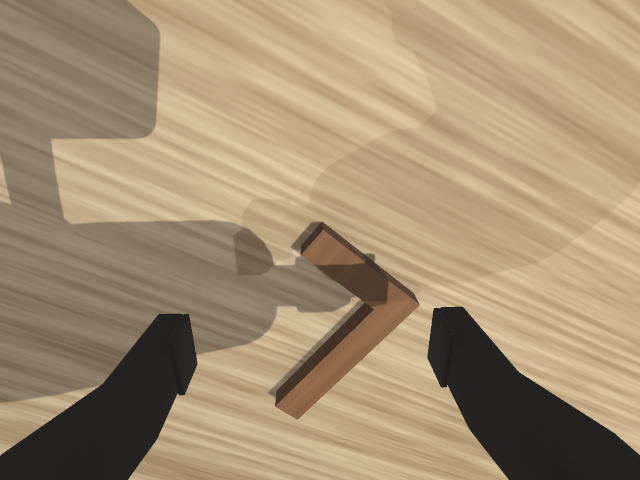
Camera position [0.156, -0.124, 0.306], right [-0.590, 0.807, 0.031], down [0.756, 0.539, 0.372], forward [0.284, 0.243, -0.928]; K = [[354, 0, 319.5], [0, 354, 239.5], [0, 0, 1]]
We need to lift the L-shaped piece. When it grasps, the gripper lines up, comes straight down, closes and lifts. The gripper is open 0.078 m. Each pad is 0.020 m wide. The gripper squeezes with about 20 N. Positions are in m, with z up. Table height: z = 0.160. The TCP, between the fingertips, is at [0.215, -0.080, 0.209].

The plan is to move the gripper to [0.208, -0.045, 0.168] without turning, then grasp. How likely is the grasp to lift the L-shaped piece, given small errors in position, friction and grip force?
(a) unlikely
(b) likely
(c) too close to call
b

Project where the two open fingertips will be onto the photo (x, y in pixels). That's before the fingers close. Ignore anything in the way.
[297, 308] and [467, 304]

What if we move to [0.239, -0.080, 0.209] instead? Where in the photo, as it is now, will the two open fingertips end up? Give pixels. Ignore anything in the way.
[159, 386] and [383, 379]
